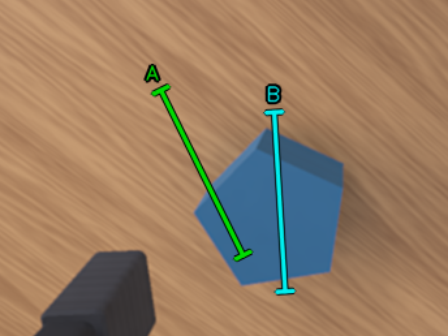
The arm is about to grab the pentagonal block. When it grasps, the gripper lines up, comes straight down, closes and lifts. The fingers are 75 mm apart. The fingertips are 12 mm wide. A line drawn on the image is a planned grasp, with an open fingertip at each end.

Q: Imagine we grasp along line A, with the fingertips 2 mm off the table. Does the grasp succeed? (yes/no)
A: no
